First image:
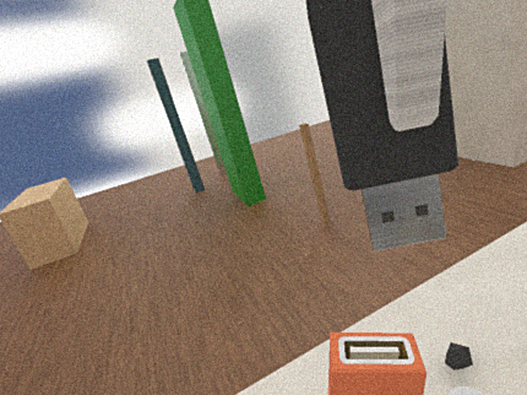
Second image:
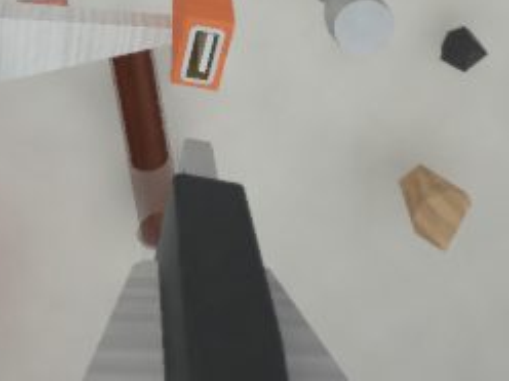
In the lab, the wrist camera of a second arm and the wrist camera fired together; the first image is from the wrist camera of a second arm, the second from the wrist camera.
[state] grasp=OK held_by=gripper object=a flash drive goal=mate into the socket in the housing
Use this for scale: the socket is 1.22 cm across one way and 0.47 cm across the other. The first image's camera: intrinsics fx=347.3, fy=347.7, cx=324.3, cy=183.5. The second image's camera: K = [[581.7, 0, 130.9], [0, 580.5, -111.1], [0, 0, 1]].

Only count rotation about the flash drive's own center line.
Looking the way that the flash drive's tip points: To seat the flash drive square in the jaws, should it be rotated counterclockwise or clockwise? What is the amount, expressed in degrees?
counterclockwise, 8°
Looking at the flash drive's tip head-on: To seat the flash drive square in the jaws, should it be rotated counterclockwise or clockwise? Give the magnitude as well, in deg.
clockwise, 8°
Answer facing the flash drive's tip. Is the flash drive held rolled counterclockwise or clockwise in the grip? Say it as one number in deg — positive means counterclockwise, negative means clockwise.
8
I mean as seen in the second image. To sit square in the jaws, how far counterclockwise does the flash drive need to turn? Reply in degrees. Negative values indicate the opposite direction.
8
